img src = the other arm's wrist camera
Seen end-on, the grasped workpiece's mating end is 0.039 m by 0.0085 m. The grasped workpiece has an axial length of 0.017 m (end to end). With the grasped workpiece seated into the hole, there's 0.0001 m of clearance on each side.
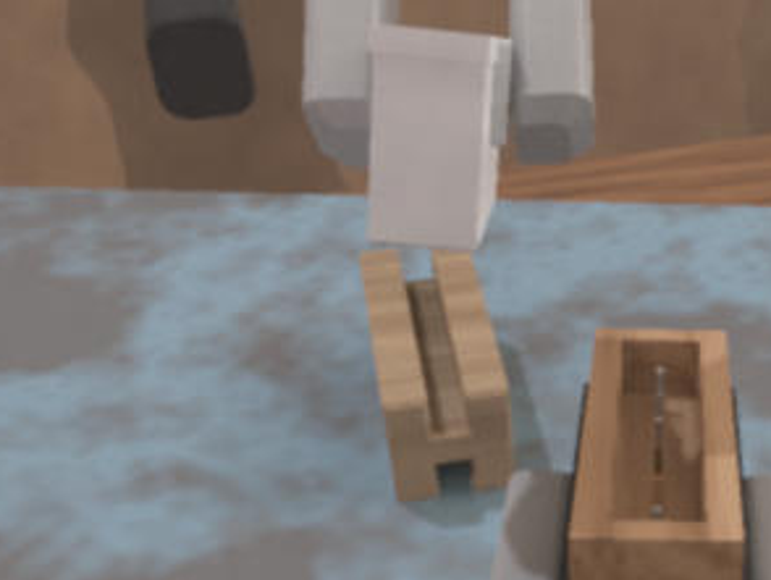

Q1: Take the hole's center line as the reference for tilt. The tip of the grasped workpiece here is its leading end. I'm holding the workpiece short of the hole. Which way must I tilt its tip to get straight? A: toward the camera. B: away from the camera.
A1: B

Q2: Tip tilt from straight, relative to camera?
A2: 11.7° toward the camera.

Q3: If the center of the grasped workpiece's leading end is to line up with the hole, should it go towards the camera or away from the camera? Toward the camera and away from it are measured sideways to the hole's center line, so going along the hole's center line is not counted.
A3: Towards

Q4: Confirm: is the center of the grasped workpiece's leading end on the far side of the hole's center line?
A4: Yes

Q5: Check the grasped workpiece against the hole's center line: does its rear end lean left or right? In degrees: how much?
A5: Right, 5.2°

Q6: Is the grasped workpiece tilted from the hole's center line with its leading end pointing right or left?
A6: Left

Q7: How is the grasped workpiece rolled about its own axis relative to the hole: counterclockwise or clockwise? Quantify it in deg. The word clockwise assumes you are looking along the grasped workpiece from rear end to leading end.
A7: Counterclockwise, 4.3°

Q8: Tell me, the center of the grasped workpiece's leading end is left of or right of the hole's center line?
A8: Left
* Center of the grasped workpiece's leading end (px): (441, 220)
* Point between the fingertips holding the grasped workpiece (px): (453, 146)
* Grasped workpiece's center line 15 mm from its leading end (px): (448, 51)
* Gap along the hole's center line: 18.9 mm
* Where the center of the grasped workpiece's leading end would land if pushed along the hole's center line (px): (452, 402)
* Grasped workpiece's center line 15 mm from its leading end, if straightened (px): (430, 54)
